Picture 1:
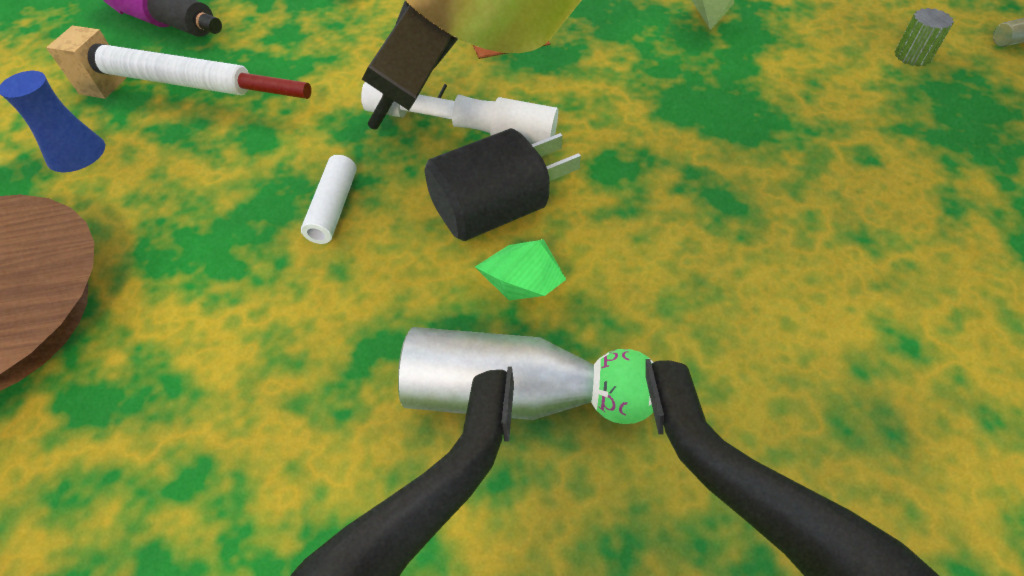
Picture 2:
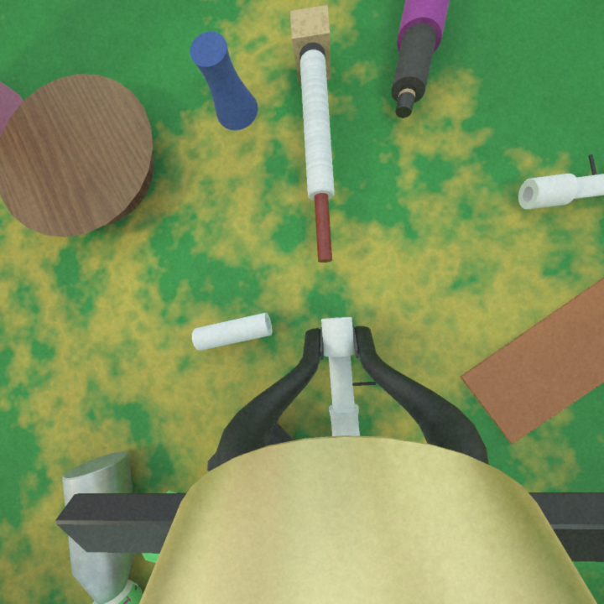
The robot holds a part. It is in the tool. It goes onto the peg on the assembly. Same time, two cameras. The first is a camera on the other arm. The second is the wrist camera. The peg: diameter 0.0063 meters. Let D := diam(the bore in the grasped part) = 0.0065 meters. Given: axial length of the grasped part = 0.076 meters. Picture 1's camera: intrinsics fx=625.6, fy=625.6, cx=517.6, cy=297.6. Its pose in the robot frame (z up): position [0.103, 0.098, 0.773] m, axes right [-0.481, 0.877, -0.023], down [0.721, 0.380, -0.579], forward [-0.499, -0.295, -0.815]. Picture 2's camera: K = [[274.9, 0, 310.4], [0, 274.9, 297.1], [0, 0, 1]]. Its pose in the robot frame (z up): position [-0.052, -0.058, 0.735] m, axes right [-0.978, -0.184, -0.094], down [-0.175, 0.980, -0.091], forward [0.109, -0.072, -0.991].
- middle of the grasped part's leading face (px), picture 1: [367, 94]
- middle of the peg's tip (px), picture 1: [307, 90]
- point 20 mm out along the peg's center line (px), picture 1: [353, 97]
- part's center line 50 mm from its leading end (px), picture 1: [488, 116]
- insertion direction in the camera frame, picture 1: [-0.97, -0.20, 0.17]
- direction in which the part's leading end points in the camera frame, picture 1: [-0.97, -0.21, 0.12]
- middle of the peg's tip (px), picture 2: [325, 260]
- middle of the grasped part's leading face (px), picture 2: [336, 318]
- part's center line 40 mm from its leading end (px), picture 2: [344, 414]
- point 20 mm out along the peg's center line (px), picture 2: [328, 306]
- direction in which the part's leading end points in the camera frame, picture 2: [-0.08, -1.00, 0.05]
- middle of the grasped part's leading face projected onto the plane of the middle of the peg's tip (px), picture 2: [332, 260]
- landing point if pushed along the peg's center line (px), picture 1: [310, 85]
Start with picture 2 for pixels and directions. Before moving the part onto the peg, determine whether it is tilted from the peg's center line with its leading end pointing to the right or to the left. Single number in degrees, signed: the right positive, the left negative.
-1
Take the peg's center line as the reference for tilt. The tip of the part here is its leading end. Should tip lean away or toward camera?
away
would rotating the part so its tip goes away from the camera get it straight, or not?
yes
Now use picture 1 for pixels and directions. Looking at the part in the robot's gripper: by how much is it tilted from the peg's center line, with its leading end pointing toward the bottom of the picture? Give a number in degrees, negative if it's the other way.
-2
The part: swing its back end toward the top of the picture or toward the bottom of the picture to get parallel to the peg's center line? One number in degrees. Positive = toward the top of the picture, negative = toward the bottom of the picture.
+2
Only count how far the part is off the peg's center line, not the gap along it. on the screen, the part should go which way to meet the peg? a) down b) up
a
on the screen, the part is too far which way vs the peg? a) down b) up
b
